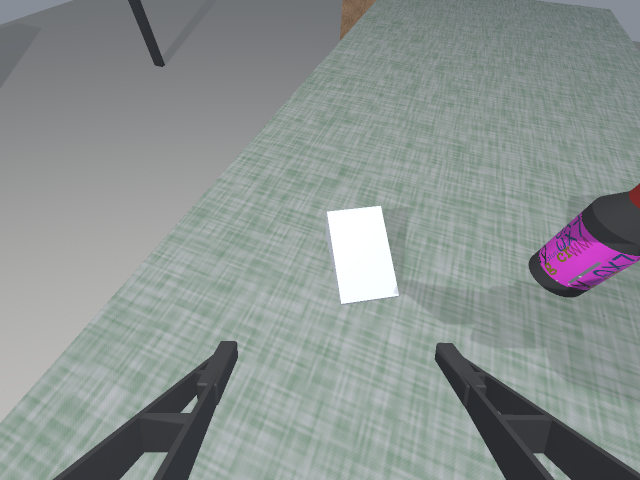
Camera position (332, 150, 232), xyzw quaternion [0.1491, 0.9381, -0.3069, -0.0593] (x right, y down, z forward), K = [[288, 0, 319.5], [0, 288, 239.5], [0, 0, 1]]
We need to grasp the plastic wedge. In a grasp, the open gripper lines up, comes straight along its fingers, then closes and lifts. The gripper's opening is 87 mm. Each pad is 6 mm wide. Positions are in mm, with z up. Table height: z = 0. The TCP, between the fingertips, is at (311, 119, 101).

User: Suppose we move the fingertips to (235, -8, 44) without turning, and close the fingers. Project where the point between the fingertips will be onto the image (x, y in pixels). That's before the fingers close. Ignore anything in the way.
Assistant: (362, 202)

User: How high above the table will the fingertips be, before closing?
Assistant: 44 mm

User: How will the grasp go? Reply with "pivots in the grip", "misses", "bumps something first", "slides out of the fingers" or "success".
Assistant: misses

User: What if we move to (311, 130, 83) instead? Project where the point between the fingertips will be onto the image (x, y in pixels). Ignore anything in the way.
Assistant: (342, 383)

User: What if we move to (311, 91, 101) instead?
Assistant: (317, 295)

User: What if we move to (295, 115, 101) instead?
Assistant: (367, 330)

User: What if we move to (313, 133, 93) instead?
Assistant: (344, 387)
